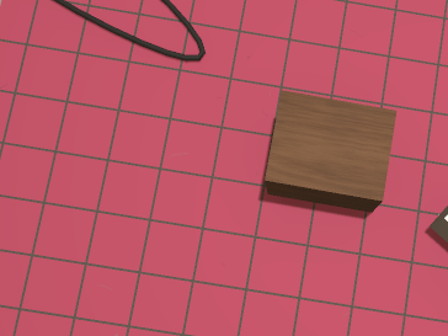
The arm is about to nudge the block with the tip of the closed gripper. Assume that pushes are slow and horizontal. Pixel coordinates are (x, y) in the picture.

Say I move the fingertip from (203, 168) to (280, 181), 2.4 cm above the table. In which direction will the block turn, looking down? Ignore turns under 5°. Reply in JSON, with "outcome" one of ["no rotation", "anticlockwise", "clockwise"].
{"outcome": "anticlockwise"}

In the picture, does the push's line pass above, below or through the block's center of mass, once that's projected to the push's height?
Below it

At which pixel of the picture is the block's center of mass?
(329, 154)

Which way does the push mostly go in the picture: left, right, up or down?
right
